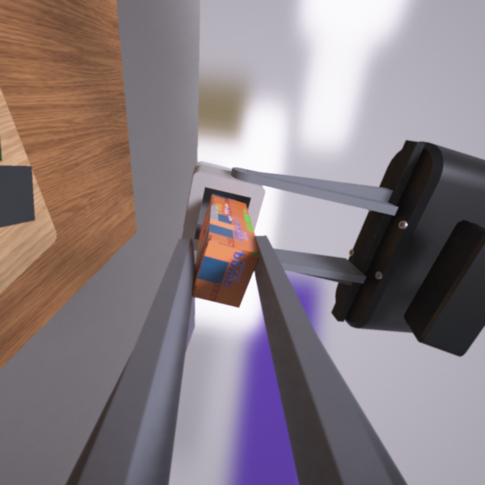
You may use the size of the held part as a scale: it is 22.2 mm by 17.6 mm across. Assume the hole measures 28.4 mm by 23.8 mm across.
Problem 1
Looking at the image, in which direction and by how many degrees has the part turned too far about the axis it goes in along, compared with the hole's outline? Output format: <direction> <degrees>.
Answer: clockwise 5
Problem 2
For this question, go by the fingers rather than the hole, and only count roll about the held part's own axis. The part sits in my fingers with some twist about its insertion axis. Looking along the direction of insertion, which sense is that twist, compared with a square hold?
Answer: Clockwise
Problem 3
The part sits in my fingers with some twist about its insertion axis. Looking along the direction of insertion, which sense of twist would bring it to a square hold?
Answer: Counterclockwise
